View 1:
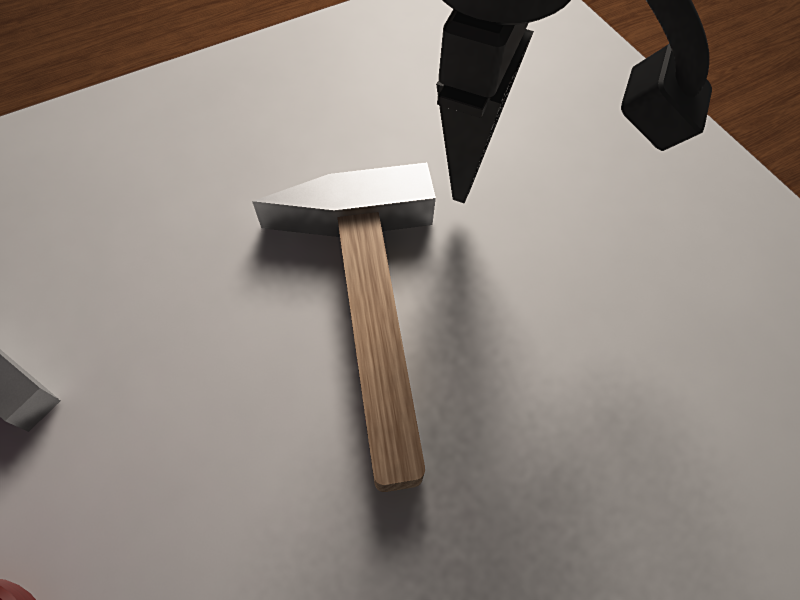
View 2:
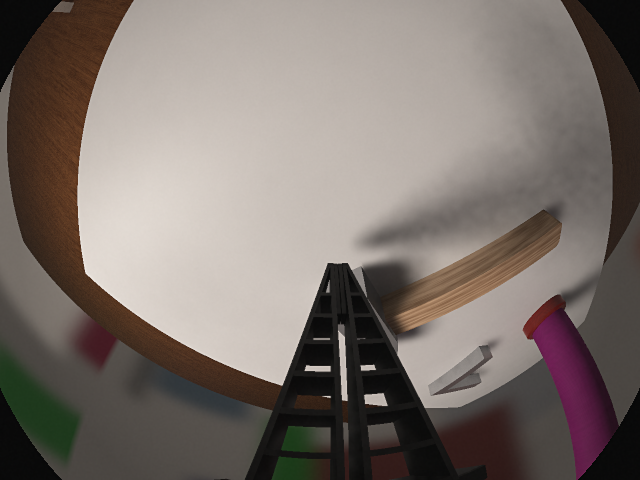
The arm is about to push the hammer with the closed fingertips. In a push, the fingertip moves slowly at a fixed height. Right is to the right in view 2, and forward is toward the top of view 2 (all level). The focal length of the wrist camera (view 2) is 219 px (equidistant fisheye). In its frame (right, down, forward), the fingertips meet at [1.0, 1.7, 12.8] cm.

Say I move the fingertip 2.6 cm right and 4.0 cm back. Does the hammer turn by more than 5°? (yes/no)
no
